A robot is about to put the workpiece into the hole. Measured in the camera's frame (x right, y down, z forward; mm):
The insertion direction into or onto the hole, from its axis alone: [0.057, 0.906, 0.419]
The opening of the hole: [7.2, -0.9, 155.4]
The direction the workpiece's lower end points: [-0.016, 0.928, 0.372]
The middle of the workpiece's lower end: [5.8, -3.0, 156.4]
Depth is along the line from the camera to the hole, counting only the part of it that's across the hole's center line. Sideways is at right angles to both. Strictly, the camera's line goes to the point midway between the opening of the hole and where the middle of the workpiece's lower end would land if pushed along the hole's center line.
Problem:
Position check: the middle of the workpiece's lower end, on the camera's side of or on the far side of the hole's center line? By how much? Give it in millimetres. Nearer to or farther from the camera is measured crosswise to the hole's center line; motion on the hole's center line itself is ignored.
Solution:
1.8 mm to the far side
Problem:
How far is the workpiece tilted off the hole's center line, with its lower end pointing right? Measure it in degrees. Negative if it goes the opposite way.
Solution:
-4.2
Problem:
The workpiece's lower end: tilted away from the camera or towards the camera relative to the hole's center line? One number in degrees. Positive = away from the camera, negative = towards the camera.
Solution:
-3.1
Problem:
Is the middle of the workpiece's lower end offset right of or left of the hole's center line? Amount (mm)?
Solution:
1.3 mm left
